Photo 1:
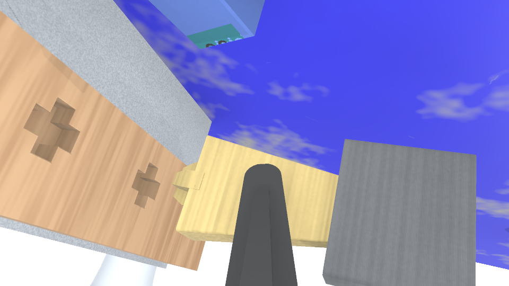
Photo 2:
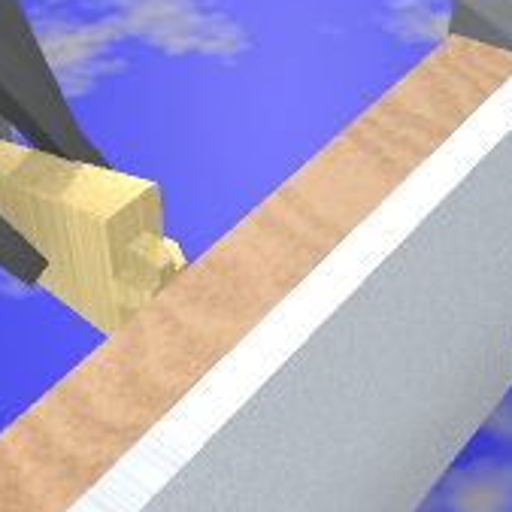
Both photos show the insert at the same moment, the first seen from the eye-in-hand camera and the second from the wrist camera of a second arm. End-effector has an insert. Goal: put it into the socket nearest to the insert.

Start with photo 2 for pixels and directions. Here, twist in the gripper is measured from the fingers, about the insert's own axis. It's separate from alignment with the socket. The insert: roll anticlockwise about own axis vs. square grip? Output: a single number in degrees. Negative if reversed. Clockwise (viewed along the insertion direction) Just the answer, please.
24
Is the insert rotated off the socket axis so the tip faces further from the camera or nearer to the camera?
Nearer
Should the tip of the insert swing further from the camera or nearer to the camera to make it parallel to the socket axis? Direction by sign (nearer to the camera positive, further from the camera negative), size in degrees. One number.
-2
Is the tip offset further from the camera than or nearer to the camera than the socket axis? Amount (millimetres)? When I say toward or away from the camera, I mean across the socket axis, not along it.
Nearer, 5.3 mm
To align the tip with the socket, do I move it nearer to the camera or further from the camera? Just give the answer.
Further
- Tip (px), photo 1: x=180, y=183
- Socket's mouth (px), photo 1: x=147, y=185
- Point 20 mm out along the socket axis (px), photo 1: x=200, y=194
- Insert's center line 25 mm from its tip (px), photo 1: x=259, y=198
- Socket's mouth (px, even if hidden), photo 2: x=279, y=294
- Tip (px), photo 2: x=169, y=284
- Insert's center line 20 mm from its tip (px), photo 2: x=83, y=239
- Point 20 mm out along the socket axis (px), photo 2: x=183, y=252
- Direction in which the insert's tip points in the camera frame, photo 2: [0.79, 0.46, -0.41]
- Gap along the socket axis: 17.0 mm
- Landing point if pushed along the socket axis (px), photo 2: x=252, y=322
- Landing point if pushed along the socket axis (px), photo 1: x=134, y=176
